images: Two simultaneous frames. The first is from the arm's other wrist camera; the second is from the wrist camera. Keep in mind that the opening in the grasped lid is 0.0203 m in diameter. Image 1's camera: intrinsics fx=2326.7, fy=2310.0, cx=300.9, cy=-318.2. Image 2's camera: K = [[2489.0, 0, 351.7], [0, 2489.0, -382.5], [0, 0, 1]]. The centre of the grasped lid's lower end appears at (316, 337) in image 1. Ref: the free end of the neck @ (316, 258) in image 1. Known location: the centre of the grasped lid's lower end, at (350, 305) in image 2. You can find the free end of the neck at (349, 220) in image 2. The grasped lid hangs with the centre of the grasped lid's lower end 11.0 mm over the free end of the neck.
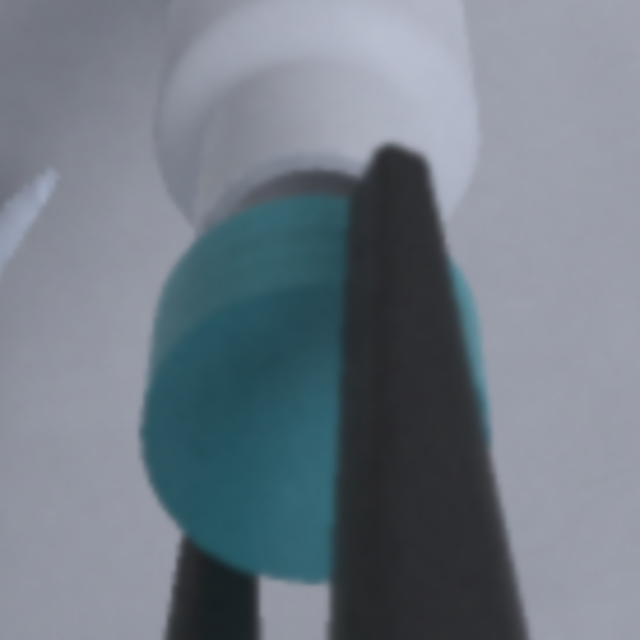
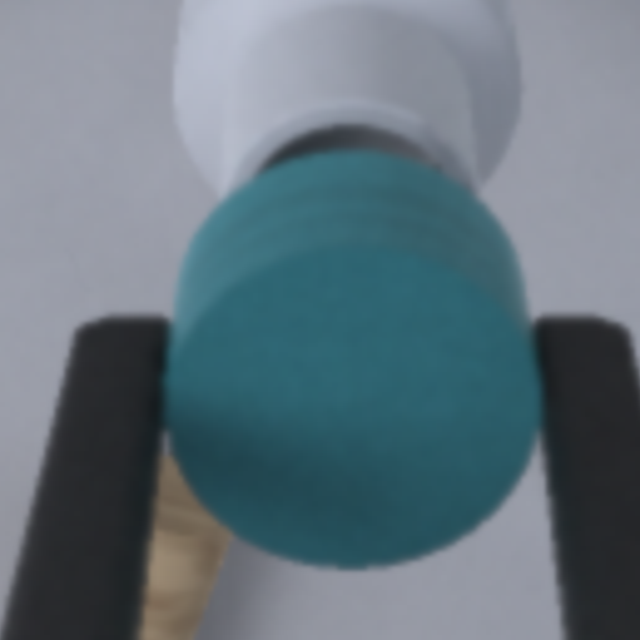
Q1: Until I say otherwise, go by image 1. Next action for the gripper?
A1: It's lined up and straight, so push it straight on.
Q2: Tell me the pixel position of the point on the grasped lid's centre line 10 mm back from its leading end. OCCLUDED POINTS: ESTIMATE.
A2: (315, 419)
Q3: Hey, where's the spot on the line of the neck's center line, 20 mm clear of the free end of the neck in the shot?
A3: (316, 410)
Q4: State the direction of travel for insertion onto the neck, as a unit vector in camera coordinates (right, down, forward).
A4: [0.01, -0.30, 0.96]
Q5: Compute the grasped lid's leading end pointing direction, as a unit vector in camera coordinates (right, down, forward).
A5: [0.01, -0.30, 0.95]
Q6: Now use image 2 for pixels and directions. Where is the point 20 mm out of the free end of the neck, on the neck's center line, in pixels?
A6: (351, 382)
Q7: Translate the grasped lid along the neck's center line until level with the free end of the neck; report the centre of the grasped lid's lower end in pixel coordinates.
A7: (349, 220)
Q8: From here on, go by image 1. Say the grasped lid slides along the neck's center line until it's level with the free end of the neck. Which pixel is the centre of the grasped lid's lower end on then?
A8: (316, 258)
